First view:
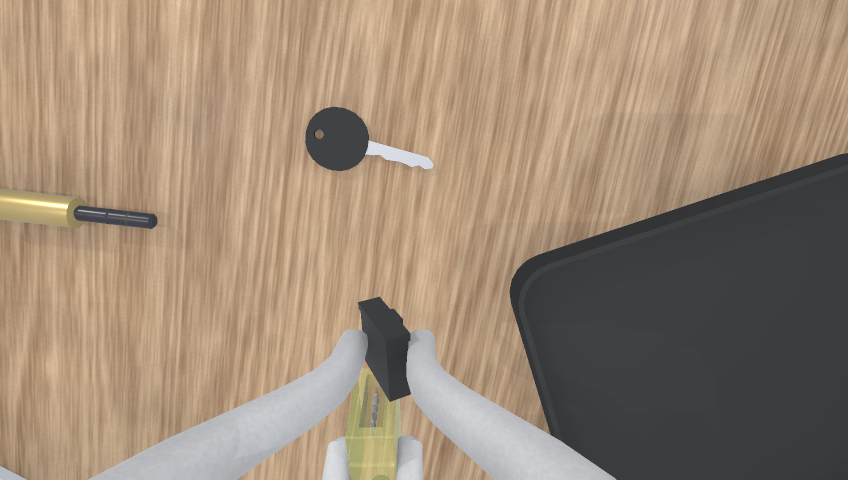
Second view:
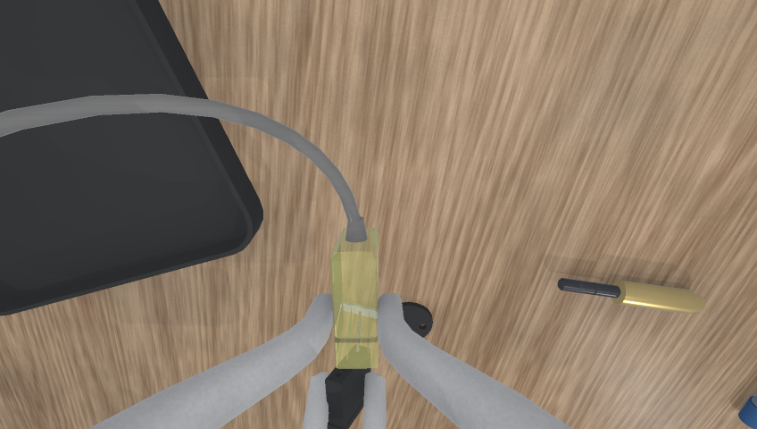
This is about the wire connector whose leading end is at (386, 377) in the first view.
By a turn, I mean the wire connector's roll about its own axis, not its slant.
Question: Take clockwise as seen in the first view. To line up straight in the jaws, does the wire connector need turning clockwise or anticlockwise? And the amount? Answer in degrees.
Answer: 26 deg clockwise
